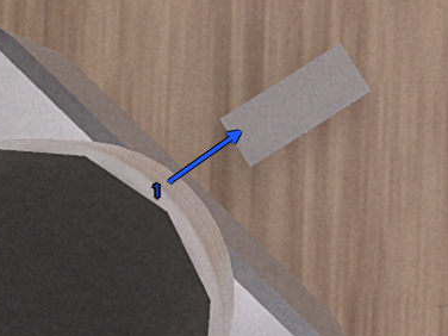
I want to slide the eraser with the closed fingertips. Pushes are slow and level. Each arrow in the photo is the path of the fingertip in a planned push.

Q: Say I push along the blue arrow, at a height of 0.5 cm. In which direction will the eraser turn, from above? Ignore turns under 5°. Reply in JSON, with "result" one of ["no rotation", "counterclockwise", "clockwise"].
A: {"result": "no rotation"}
